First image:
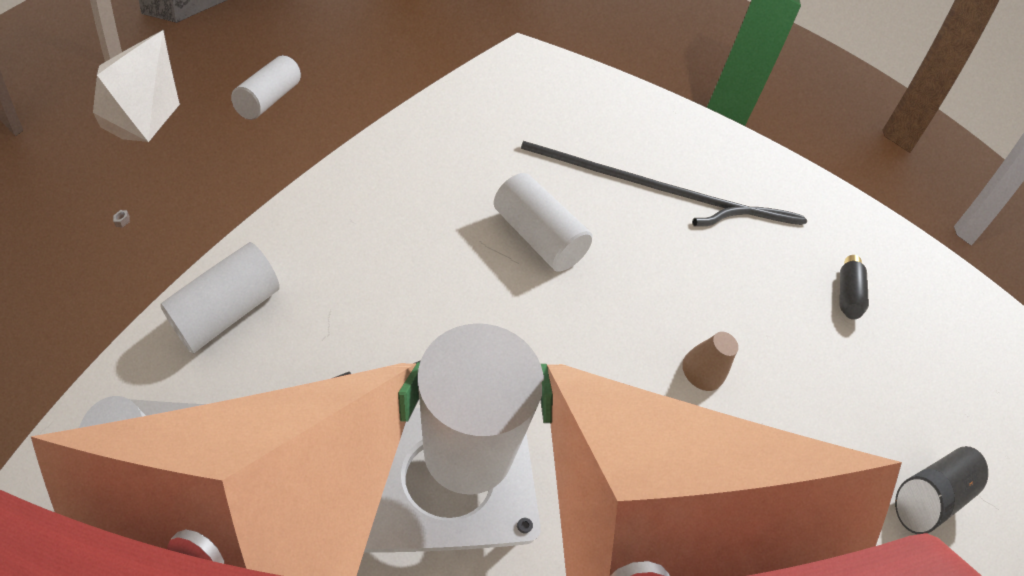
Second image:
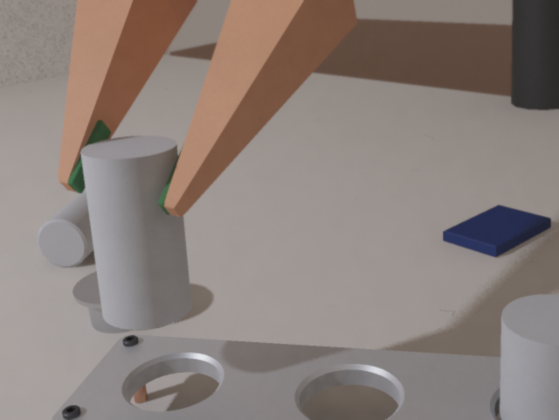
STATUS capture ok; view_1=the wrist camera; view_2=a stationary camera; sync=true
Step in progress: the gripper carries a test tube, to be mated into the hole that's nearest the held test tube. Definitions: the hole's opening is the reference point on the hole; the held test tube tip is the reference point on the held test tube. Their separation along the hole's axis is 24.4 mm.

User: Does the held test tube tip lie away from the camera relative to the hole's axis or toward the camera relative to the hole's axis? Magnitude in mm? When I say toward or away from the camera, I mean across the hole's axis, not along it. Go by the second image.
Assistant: away, 2.9 mm

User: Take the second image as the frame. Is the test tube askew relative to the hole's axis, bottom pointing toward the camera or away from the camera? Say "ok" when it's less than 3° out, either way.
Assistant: ok

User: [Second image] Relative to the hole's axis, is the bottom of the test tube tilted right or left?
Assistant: left

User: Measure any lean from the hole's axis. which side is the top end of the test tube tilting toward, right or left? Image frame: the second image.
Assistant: right
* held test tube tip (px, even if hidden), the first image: [468, 452]
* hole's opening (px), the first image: [448, 475]
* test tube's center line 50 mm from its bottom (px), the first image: [480, 382]
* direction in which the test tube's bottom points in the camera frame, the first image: [-0.13, 0.60, 0.79]
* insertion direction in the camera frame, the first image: [-0.16, 0.63, 0.76]
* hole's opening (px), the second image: [173, 380]
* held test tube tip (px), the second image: [147, 311]
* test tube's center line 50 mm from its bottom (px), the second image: [130, 156]
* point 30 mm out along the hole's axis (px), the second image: [159, 297]
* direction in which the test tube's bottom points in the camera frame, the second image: [0.04, 0.95, 0.32]
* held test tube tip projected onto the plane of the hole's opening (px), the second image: [159, 378]
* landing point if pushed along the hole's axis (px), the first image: [462, 476]
